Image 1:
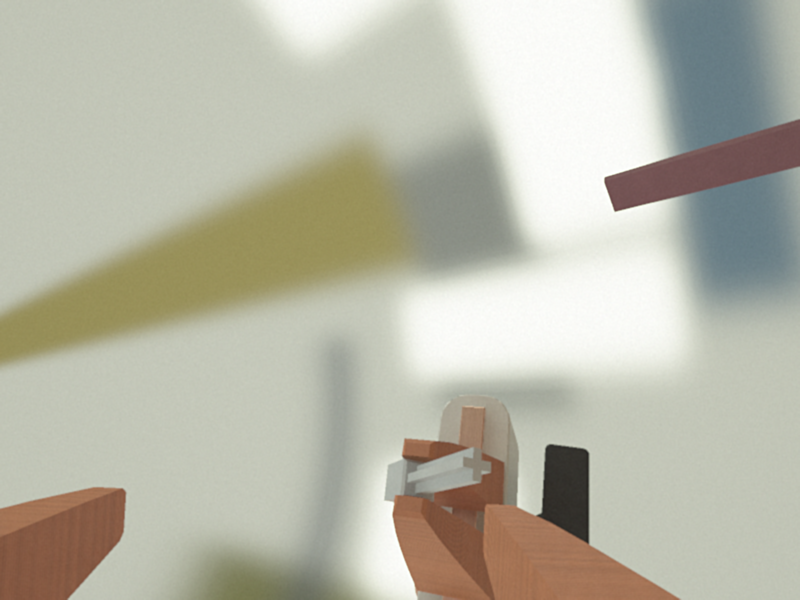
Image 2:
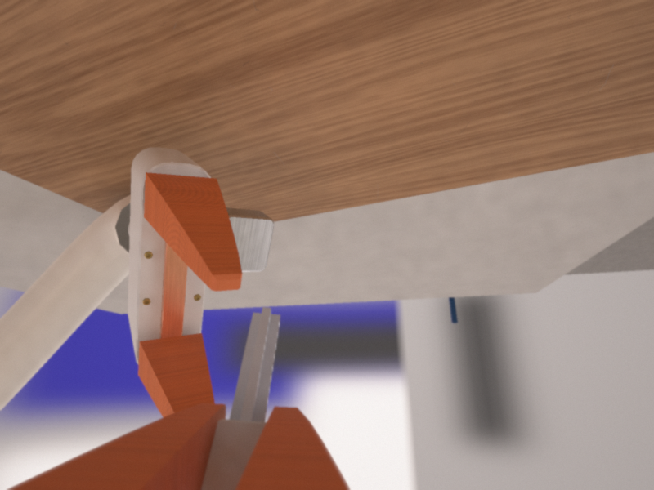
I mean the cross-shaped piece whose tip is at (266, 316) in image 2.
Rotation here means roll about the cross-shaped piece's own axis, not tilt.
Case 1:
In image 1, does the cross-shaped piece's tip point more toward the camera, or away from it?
Toward

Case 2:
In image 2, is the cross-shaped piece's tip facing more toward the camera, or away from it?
Away

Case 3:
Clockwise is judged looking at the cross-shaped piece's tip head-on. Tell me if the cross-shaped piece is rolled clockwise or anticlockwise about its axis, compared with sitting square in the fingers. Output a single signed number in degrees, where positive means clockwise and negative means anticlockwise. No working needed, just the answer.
-4
